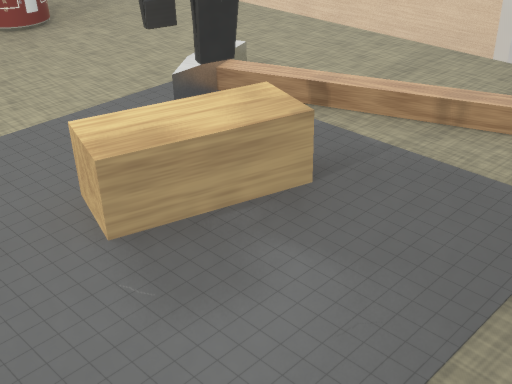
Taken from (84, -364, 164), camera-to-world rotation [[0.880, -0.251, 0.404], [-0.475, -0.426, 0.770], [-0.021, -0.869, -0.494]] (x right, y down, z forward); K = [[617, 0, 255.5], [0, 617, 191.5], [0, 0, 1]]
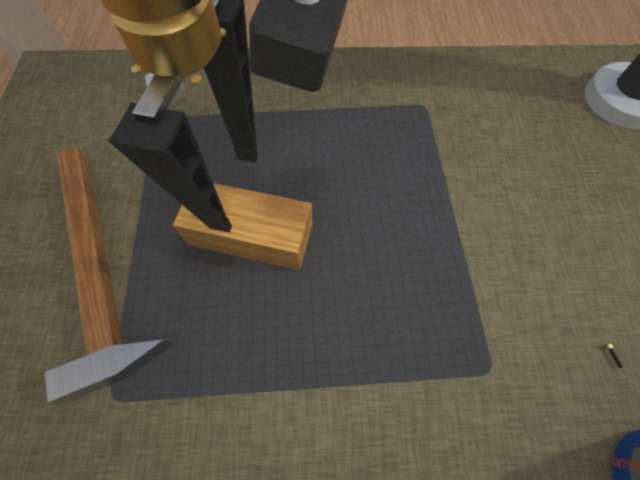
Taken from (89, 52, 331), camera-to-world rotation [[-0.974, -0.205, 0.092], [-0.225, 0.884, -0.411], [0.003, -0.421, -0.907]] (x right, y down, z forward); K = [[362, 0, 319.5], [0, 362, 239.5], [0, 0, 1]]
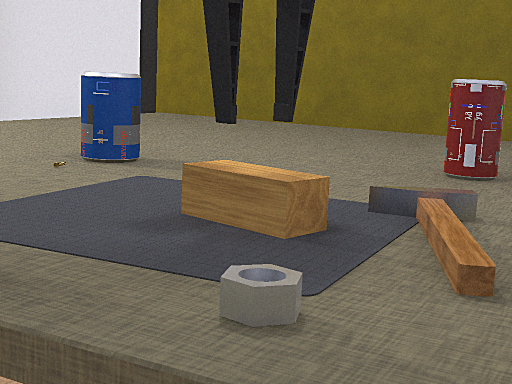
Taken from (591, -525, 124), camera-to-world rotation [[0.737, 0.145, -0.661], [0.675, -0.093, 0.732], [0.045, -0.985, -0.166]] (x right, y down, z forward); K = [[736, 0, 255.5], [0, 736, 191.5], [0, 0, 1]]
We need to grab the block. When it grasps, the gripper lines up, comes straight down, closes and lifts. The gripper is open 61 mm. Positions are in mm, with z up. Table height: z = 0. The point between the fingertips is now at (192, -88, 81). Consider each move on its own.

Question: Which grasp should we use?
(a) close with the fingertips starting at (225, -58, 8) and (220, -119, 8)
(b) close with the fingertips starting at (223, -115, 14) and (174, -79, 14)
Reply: (a)

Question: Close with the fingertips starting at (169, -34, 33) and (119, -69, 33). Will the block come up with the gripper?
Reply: No.

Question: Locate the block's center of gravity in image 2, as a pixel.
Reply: (247, 224)
